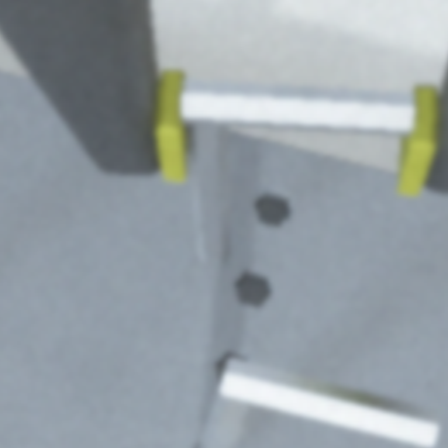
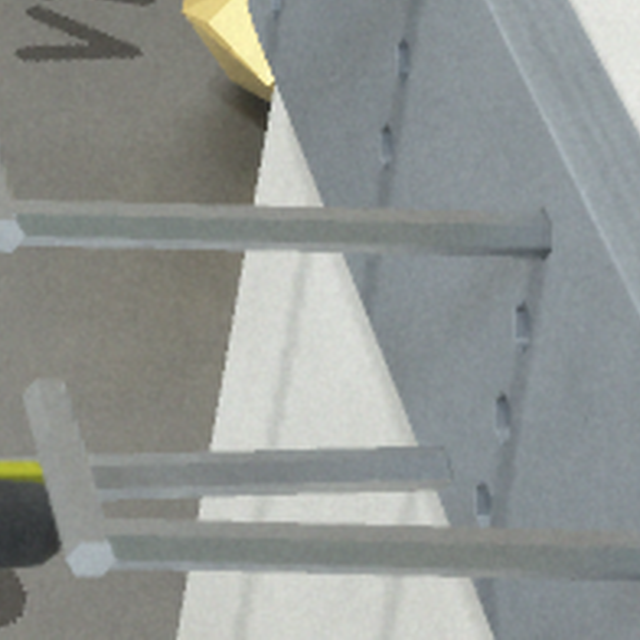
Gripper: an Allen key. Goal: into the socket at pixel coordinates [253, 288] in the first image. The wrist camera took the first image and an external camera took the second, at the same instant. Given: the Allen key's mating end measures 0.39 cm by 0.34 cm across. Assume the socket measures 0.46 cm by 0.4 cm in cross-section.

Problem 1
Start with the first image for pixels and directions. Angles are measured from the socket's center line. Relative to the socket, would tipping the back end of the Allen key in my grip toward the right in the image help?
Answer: Yes
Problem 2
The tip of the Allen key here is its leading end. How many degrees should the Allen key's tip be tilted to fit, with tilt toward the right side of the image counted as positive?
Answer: -4°
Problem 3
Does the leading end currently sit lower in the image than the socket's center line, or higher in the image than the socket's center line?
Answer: higher
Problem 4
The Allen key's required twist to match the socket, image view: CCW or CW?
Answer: CW
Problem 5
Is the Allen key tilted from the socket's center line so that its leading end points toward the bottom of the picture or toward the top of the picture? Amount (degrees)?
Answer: 1° down
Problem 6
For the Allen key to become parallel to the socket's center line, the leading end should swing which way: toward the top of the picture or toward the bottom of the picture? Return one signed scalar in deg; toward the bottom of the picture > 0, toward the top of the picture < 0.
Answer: -1
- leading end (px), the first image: x=214, y=253
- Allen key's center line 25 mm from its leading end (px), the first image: x=211, y=189
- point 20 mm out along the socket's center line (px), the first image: x=269, y=247
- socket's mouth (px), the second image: x=502, y=418
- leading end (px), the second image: x=445, y=468
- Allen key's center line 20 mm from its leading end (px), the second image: x=219, y=474
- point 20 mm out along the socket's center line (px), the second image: x=274, y=412
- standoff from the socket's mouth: 6 mm
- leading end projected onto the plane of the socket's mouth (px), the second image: x=516, y=469
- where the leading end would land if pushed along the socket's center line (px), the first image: x=211, y=266
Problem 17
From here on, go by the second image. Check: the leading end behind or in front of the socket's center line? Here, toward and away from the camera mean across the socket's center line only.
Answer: in front
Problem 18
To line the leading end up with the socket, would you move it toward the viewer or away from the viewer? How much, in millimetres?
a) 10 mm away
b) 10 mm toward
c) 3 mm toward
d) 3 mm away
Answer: d
